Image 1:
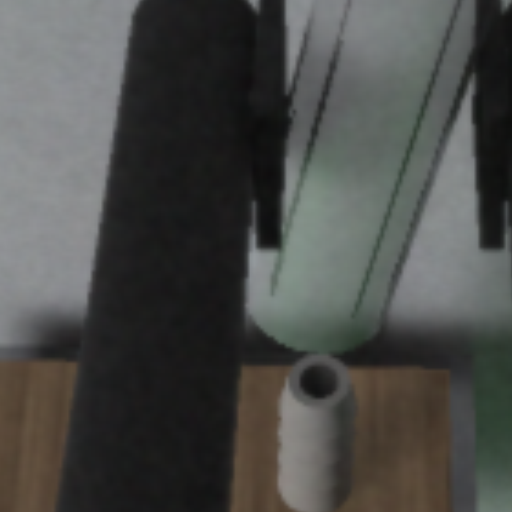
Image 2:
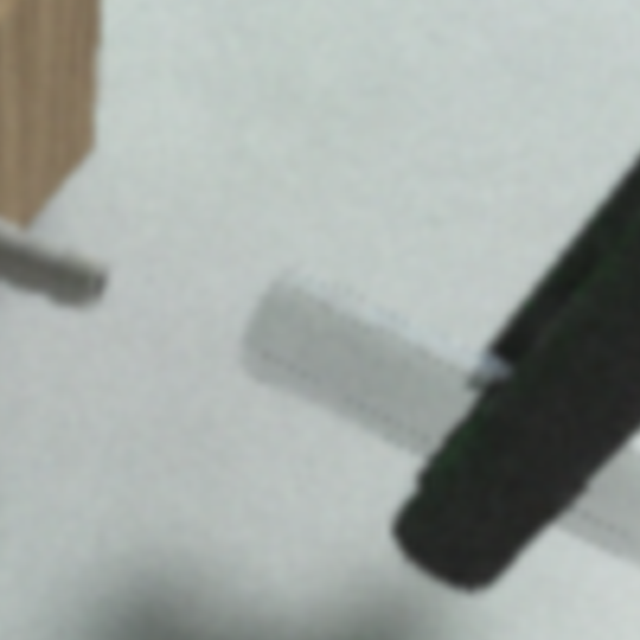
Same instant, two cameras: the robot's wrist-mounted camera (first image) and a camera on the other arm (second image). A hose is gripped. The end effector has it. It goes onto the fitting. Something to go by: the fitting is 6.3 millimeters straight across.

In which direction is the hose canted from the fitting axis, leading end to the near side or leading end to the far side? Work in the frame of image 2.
Far side

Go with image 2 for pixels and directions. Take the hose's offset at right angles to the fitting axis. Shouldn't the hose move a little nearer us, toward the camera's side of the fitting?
No

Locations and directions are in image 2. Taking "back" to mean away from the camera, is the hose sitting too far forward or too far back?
too far forward
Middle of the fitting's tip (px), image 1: (319, 381)
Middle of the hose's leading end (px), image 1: (315, 290)
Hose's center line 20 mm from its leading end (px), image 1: (365, 129)
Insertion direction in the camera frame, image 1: [-0.04, 0.59, 0.80]
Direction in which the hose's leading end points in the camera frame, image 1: [-0.18, 0.59, 0.79]
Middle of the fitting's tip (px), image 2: (98, 287)
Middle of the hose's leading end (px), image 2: (270, 320)
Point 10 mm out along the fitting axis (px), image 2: (191, 320)
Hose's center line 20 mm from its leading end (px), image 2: (458, 409)
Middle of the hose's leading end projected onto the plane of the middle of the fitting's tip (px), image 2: (102, 261)
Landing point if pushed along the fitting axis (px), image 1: (311, 412)

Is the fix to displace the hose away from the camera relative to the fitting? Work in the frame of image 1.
Yes

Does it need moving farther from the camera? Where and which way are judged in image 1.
Yes.
